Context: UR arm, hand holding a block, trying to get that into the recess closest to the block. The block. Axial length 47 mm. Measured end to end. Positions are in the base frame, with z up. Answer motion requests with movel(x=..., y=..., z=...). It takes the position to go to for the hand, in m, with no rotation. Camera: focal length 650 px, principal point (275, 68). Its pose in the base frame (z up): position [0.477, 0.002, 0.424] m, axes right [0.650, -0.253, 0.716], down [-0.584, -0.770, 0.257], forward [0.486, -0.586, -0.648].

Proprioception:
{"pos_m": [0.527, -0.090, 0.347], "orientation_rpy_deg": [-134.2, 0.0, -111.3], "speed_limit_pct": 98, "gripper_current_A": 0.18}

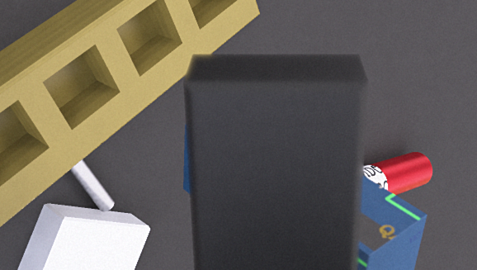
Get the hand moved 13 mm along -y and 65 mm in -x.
movel(x=0.462, y=-0.103, z=0.347)

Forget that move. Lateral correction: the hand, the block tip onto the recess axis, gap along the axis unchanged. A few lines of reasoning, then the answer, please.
Now at [0.527, -0.090, 0.347]
Move by [0.000, -0.005, 0.000]
x: 0.527 + 0.000 = 0.527
y: -0.090 - 0.005 = -0.095
z: 0.347 + 0.000 = 0.347
So: movel(x=0.527, y=-0.095, z=0.347)

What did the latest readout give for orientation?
[-134.2, 0.0, -111.3]
